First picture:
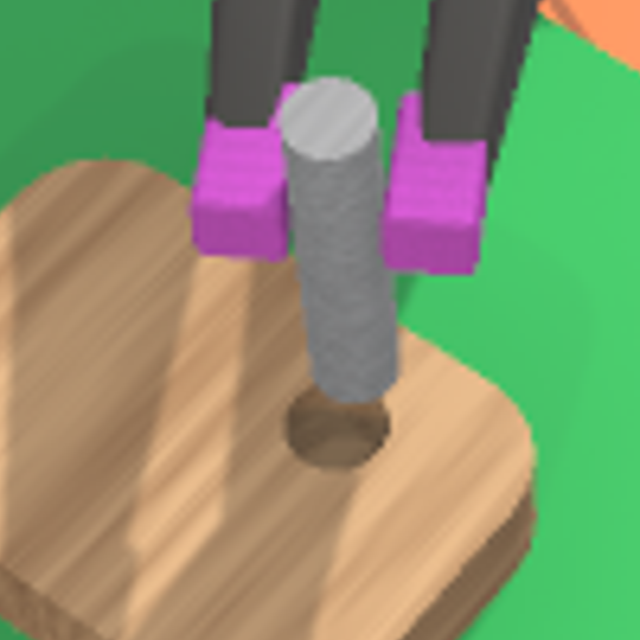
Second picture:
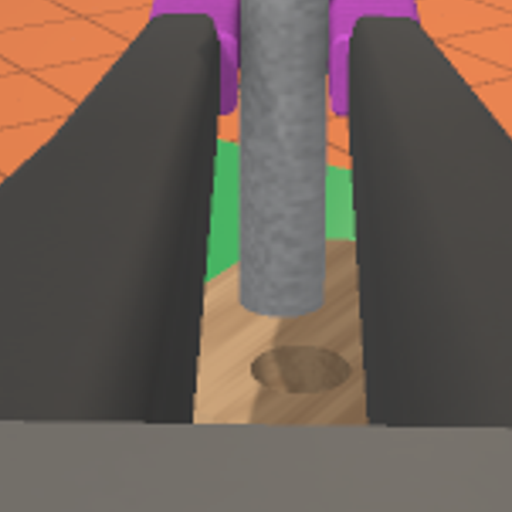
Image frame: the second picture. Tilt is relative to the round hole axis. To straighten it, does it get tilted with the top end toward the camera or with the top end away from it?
Top toward

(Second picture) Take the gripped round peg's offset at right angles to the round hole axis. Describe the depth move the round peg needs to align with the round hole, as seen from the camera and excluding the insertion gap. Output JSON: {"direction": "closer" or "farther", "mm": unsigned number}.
{"direction": "farther", "mm": 1.8}

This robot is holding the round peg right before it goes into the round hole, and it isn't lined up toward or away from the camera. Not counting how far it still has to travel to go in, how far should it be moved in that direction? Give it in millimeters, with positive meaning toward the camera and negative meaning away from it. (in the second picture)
-1.8 mm

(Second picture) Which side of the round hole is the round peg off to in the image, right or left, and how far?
Left, 2.1 mm

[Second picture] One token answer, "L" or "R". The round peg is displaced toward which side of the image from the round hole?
L
